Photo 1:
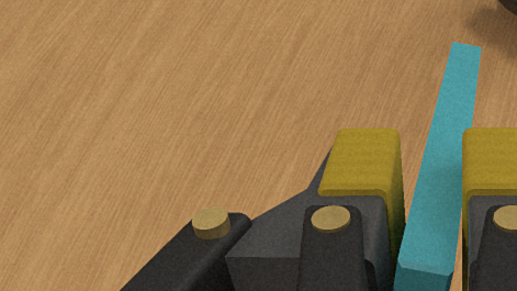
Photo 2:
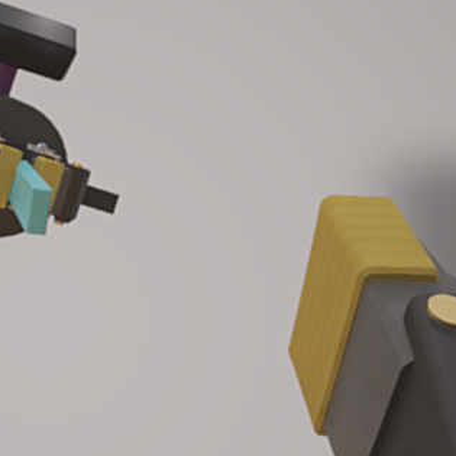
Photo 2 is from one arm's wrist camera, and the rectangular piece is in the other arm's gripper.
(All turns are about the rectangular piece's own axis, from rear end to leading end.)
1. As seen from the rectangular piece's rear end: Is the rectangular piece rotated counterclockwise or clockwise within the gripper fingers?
clockwise
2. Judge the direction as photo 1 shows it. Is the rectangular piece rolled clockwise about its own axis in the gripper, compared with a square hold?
yes
